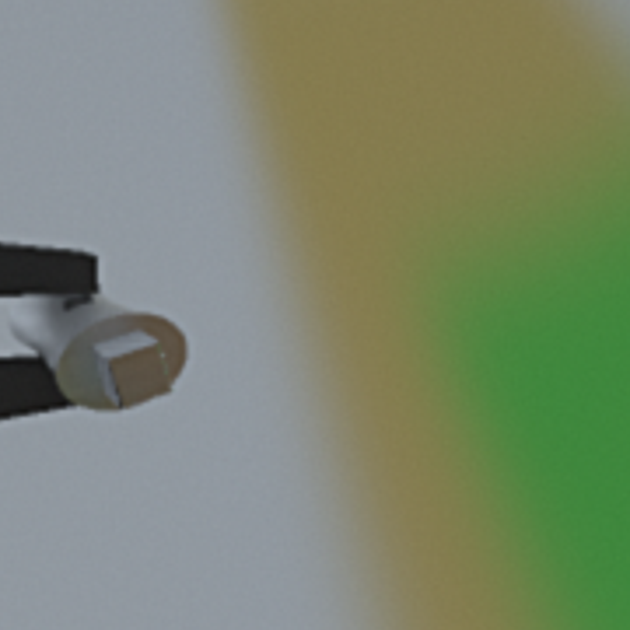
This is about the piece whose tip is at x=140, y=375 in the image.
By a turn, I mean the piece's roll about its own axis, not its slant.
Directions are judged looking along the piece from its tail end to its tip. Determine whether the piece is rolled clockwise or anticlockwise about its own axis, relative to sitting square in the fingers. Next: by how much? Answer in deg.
15.6 deg clockwise
